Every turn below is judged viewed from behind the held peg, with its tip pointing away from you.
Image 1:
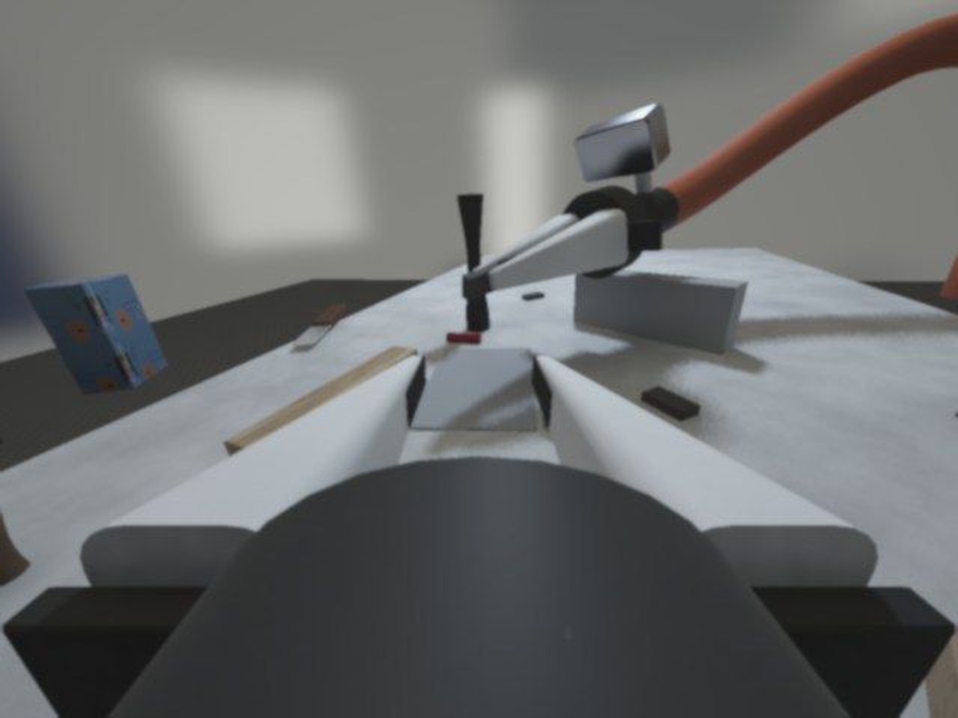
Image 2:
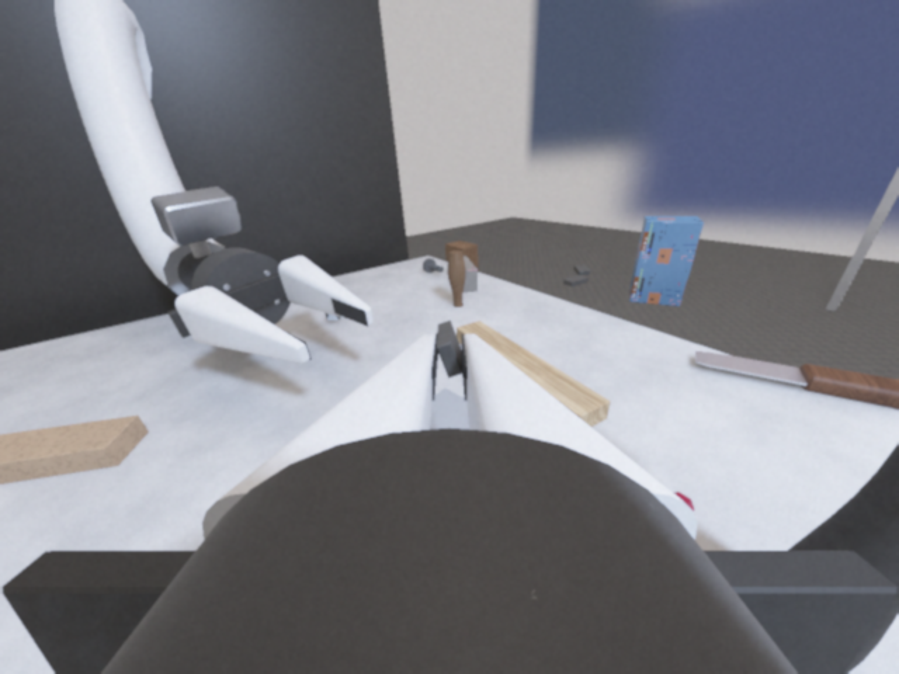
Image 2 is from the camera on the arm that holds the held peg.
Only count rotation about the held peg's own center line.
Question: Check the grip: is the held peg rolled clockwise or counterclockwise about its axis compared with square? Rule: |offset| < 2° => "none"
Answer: counterclockwise
